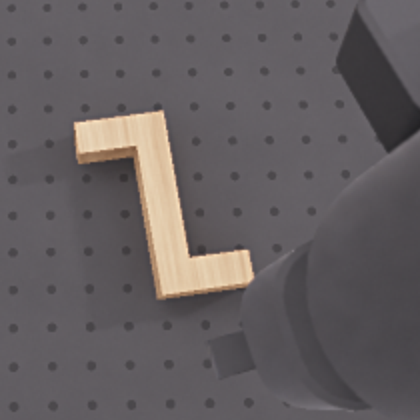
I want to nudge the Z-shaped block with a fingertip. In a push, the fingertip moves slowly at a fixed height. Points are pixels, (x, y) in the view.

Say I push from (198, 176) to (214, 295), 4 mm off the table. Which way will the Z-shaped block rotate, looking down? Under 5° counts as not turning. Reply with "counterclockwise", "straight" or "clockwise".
clockwise
